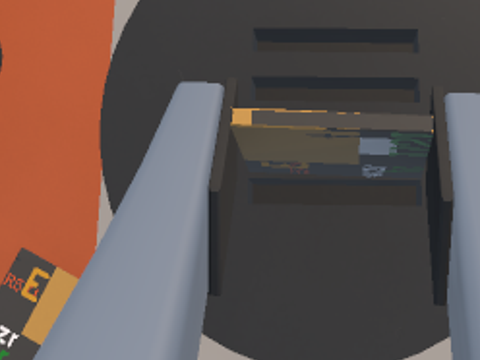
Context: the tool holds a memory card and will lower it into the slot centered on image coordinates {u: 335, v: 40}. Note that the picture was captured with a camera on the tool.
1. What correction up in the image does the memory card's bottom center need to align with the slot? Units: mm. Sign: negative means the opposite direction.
19

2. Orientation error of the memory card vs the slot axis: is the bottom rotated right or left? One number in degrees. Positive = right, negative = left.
1

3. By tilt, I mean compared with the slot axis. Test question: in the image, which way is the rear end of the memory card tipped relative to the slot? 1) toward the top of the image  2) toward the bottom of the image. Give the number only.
1

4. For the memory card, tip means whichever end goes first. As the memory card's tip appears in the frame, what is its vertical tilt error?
Tip tilted down

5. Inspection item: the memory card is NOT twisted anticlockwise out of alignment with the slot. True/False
True

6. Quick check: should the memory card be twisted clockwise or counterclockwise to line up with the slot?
counterclockwise
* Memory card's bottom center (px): (335, 167)
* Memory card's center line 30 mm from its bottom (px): (332, 123)
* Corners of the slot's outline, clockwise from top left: (252, 27), (418, 29), (418, 52), (252, 51)
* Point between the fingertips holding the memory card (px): (332, 131)
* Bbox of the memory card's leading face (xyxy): [249, 156, 421, 178]
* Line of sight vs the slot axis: 10°
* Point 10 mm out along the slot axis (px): (335, 28)
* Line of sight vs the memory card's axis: 10°

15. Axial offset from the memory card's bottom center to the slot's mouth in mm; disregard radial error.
Unclear when looking along the axis: probably 0 to 18 mm. A side view would help.
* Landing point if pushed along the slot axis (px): (335, 173)
